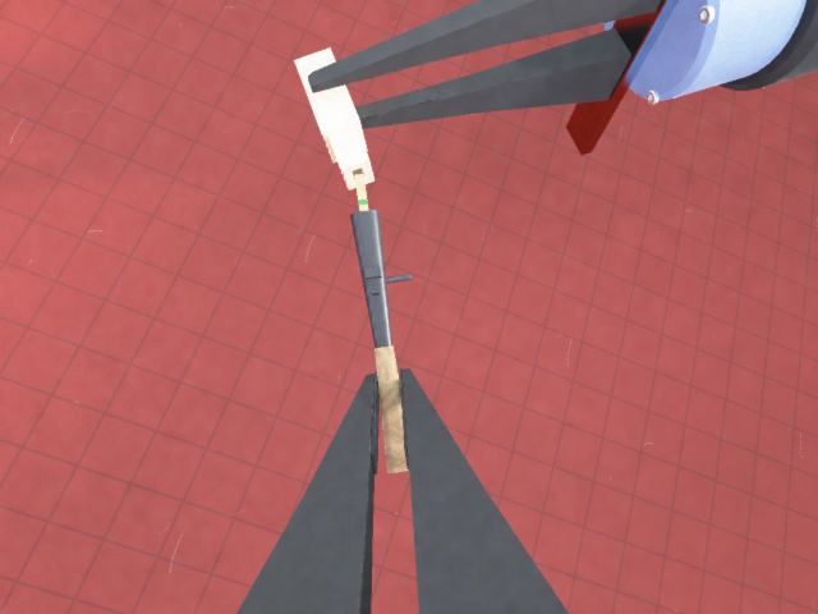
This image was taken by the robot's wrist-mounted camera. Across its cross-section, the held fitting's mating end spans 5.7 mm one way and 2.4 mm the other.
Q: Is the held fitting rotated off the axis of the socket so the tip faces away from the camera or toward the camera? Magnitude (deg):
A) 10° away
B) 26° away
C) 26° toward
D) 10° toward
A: D
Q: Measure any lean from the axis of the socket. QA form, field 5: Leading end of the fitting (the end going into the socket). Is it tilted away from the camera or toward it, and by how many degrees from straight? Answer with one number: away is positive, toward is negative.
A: -10°
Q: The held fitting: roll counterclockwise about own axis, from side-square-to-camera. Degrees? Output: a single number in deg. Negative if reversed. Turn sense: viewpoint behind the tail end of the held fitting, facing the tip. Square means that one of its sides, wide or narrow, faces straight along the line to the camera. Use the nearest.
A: 1
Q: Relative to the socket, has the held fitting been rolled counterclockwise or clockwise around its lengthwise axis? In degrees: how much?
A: Clockwise, 3°
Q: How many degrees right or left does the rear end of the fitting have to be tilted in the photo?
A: 13° right.
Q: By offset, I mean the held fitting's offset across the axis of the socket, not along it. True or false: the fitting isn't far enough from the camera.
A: True
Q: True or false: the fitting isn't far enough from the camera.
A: True
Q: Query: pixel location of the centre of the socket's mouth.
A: (358, 175)
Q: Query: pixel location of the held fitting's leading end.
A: (359, 178)
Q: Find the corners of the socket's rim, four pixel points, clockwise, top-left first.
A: (351, 171), (361, 167), (365, 179), (355, 183)
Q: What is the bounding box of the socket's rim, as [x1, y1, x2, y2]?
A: [351, 167, 365, 183]
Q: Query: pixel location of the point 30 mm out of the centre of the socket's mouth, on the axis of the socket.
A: (393, 264)
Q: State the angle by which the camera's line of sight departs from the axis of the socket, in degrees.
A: 57°
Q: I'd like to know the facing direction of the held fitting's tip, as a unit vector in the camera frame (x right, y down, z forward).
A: [-0.15, -0.98, 0.13]
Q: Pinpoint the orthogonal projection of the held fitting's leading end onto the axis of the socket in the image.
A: (362, 185)
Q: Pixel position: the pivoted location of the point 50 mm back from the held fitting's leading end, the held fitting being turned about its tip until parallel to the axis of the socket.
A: (422, 338)
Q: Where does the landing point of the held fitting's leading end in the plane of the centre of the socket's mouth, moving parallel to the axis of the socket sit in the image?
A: (355, 168)
